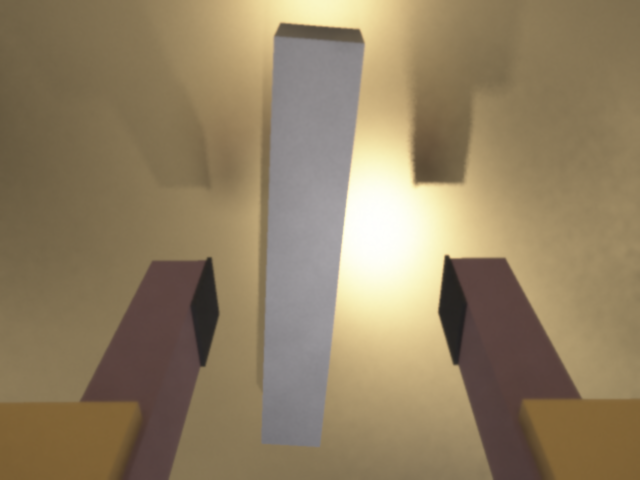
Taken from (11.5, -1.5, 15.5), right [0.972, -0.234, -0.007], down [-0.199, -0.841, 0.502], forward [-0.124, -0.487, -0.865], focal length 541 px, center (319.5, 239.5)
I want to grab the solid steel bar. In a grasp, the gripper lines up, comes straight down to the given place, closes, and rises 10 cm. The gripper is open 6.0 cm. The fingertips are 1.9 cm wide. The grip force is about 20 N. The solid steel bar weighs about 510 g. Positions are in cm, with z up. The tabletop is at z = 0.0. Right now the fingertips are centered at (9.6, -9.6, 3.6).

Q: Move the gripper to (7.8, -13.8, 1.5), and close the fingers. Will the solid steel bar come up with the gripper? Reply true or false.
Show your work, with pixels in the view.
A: Open fingertips: (215, 356) and (389, 355)
Their height above the table: 1.5 cm
Way in: clear.
The fingers overlap it by 0.6 cm from their tips.
Width at the pads: 2.2 cm
Once gripped, the pads press on it head-on.
Weight: about 510 g
Center of mass: (303, 267), 3.3 cm horizontally from the middle of where it's gripped
The pads can hold that.
Answer: true
